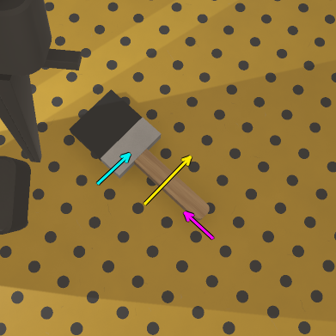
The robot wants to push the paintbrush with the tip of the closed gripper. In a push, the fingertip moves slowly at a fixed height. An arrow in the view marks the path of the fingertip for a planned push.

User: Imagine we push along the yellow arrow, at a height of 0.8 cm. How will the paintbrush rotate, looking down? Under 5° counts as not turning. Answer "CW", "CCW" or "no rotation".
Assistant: CCW
